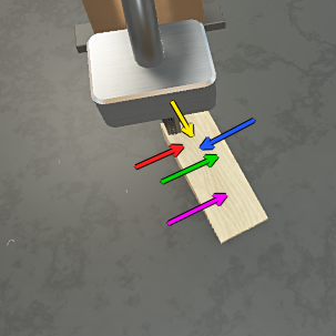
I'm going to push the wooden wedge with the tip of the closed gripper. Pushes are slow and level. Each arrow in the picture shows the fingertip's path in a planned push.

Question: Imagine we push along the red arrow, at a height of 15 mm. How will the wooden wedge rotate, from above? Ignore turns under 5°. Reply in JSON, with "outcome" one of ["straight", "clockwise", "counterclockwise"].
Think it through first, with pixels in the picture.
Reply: The push goes from (136, 166) to (181, 147).
In the picture, it goes mostly right.
The center of mass is at (204, 159).
The push's line passes above the center of mass.
Pushing right, above the center of mass, turns it clockwise.
Answer: {"outcome": "clockwise"}
